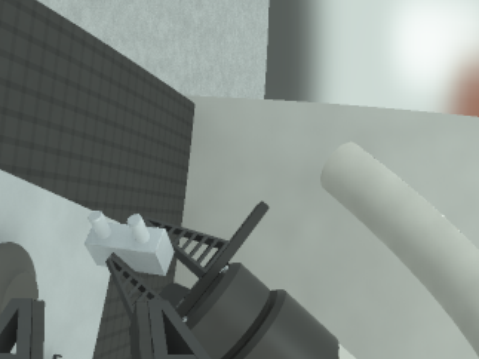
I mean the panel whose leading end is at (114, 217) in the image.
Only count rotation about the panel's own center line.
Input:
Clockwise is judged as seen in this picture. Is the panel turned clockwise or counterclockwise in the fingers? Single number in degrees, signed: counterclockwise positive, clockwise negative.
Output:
20
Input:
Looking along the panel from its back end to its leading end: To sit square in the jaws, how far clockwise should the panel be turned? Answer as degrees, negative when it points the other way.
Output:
-20
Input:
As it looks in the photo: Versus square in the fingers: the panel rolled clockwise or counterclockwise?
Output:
Counterclockwise
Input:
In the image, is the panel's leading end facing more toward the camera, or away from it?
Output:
Toward
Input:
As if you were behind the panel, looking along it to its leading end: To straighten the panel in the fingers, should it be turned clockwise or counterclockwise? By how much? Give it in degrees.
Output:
Counterclockwise, 20°
